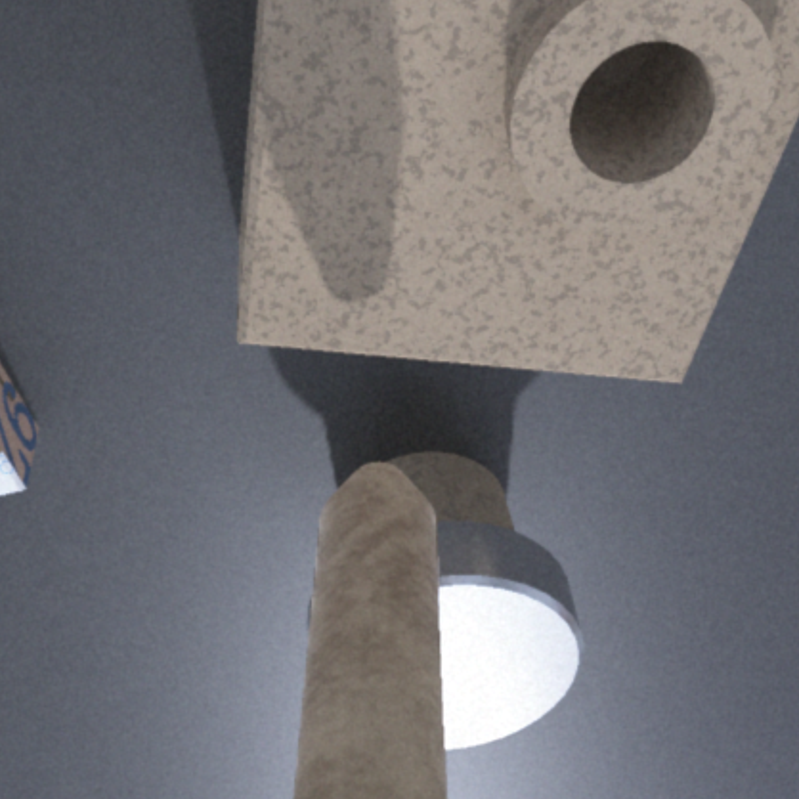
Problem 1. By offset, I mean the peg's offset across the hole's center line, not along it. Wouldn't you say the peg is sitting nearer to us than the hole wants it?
No
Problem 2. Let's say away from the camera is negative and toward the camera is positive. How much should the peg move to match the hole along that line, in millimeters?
+31.4 mm
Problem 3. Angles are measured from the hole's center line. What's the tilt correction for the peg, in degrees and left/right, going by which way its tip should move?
3° left
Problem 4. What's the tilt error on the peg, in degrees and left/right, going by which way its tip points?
3° right
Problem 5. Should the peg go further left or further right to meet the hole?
right
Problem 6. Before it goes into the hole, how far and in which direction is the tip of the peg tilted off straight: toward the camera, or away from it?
9° away from the camera
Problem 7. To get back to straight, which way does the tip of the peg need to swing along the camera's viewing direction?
Toward the camera
